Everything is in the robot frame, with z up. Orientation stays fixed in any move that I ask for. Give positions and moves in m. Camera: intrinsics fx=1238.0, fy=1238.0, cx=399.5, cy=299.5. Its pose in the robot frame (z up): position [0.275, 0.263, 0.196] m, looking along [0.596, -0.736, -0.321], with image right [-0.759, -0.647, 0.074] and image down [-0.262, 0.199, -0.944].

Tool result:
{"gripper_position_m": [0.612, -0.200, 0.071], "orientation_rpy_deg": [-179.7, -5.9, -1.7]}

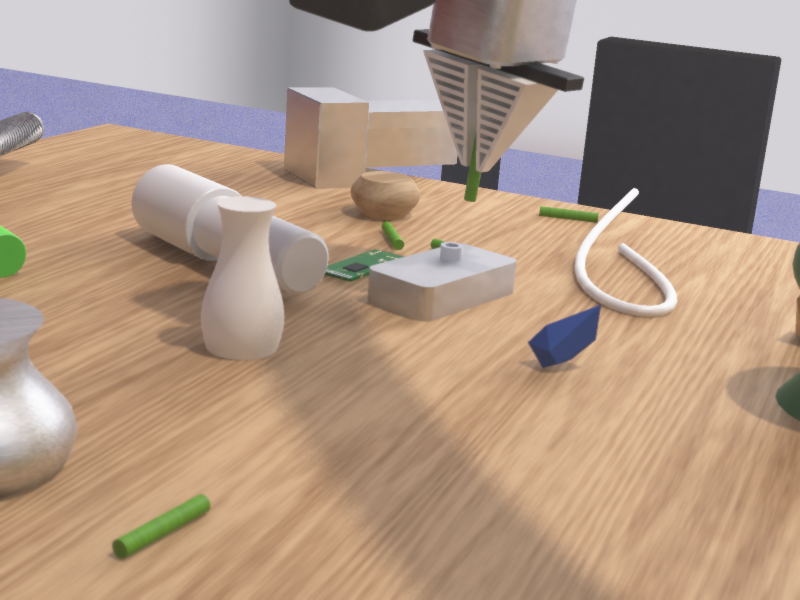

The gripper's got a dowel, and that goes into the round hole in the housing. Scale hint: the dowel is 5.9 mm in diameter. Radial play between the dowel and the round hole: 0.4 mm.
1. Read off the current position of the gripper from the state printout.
[0.612, -0.200, 0.071]

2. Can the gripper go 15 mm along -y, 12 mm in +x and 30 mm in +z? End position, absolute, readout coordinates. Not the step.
[0.624, -0.215, 0.101]
